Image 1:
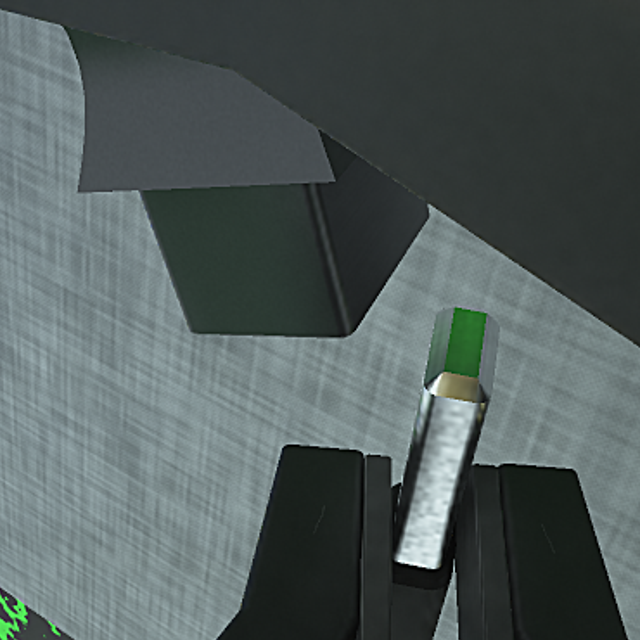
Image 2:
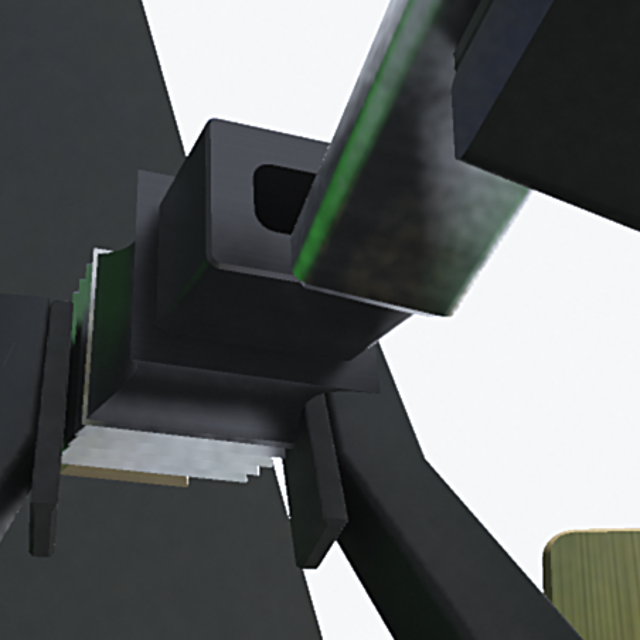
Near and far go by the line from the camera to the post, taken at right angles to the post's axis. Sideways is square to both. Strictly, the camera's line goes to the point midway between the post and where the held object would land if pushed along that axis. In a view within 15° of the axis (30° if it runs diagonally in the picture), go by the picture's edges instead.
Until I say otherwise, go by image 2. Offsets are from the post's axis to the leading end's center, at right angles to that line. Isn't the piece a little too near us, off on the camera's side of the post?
No

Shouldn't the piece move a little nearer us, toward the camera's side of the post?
Yes

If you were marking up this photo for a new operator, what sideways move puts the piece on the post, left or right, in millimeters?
Right, 4.9 mm

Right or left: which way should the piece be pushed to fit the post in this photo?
It should be pushed to the right.

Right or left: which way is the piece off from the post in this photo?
It's off to the left.

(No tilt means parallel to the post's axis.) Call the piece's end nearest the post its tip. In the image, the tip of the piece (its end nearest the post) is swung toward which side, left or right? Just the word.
right

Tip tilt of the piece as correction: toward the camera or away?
As correction, the tip should be tilted 16° away from the camera.

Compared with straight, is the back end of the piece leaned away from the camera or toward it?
Away from the camera
